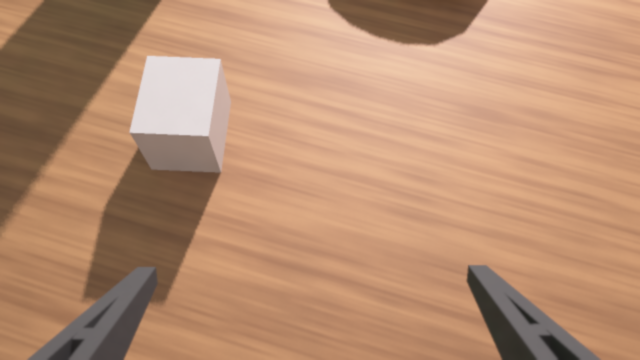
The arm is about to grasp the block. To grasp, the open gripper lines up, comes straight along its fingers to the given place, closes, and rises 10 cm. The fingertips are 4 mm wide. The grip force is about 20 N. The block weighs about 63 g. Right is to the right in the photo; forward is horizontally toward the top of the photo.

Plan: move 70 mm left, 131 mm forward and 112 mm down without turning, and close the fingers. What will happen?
It's held firmly, and lifts cleanly.

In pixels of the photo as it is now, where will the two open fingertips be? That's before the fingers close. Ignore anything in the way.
(111, 86) and (245, 86)

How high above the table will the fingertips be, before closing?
34 mm

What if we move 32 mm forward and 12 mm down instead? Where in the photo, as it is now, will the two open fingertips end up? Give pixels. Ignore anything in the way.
(184, 172) and (441, 171)

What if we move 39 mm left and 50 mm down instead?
(73, 320) and (299, 318)
